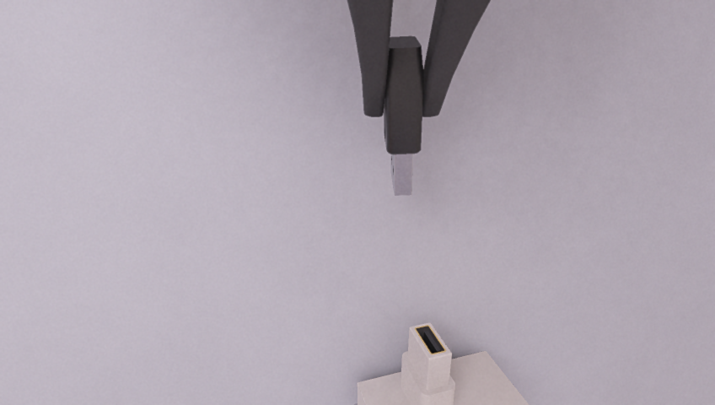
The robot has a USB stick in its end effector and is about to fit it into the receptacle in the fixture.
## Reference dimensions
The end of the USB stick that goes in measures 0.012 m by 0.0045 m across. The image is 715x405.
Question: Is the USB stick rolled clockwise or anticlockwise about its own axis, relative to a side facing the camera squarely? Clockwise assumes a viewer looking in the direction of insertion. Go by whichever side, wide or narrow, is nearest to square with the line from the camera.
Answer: Anticlockwise

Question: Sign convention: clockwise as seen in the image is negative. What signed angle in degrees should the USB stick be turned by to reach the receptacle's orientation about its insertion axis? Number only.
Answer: 17

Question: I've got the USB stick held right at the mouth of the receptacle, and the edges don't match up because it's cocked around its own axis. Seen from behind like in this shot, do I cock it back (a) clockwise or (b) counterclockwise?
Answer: b

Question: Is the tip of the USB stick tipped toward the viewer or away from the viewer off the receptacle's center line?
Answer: Away

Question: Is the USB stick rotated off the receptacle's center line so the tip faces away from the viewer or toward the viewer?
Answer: Away

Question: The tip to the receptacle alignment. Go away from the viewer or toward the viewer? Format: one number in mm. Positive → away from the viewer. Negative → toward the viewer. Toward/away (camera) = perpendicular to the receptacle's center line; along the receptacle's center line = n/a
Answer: 4.5

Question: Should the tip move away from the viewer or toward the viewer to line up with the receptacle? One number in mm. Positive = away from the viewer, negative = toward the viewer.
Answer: 4.5

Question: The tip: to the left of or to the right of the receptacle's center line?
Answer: Left

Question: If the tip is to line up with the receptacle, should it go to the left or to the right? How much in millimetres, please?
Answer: Right, 10.7 mm
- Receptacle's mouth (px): (429, 339)
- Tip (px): (401, 184)
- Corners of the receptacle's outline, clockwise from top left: (415, 328), (428, 325), (445, 350), (431, 354)
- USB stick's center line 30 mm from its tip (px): (402, 69)
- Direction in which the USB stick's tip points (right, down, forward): [0.05, 0.85, 0.52]
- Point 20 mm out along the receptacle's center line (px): (433, 287)
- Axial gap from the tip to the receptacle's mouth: 55.0 mm
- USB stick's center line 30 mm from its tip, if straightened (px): (405, 65)
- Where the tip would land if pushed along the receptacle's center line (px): (395, 345)
